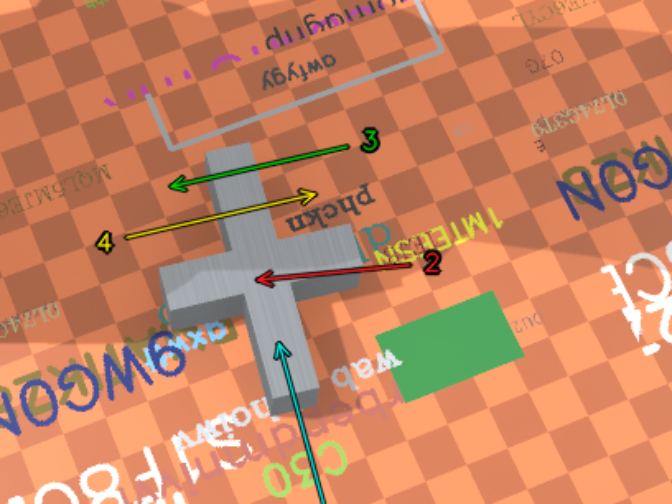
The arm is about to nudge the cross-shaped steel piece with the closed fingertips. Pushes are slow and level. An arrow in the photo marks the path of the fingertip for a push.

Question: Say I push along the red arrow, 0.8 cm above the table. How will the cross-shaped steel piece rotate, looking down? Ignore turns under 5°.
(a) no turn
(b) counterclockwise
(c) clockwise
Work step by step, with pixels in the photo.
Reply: The push goes from [409, 265] to [258, 280].
In the photo, it goes mostly left.
The center of mass is at [260, 277].
The push's line passes through the center of mass.
Pushing left, through the center of mass, slides it with almost no turn.
Answer: a
